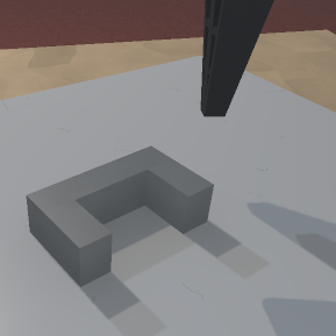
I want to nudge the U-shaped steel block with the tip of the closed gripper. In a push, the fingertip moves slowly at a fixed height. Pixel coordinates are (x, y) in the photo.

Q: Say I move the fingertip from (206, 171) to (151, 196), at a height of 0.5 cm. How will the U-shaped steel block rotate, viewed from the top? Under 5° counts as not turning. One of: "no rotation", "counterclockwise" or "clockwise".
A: no rotation
